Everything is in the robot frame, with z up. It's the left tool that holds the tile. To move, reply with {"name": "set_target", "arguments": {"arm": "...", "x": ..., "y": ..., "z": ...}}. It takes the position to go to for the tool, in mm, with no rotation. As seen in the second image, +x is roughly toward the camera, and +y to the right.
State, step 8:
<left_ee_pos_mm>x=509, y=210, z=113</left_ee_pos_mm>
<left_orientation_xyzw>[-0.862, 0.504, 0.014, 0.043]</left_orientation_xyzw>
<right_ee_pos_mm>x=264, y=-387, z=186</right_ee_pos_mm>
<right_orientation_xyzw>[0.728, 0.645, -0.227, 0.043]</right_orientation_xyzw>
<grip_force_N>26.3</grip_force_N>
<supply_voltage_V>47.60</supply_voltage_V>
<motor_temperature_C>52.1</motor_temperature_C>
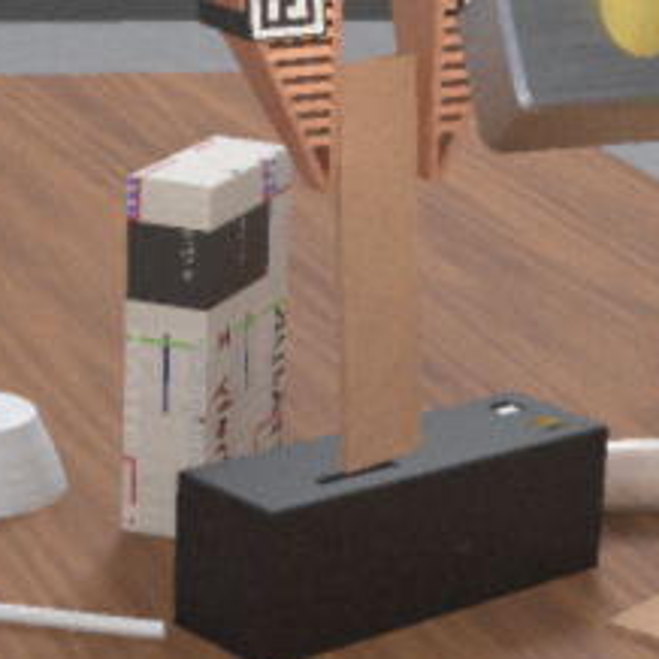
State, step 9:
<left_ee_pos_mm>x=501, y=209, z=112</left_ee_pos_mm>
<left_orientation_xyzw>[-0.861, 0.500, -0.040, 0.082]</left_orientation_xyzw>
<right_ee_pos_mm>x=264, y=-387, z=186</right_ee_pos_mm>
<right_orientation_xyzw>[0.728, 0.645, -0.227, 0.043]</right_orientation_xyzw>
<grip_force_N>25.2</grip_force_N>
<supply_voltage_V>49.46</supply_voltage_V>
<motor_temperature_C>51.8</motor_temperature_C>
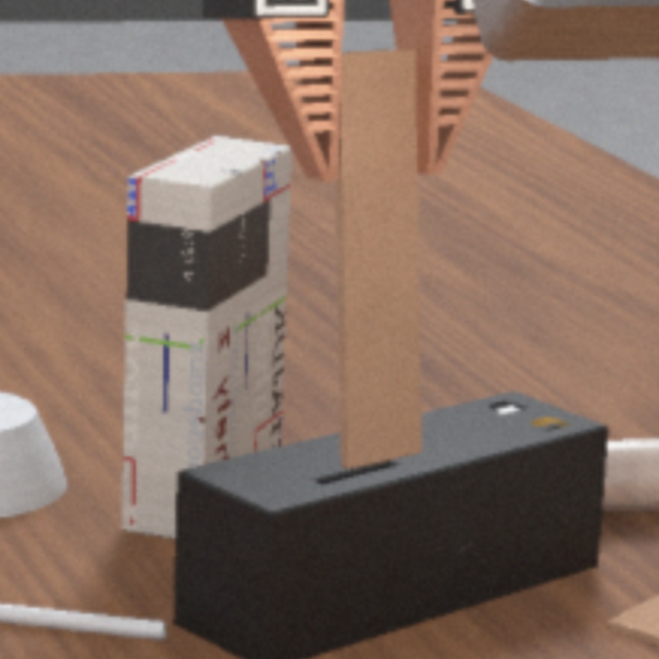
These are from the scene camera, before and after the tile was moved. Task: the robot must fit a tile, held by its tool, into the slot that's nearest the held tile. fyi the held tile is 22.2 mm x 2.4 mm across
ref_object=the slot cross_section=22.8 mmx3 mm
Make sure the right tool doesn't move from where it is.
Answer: {"name": "set_target", "arguments": {"arm": "right", "x": 264, "y": -387, "z": 186}}

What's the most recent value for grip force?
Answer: 25.2 N
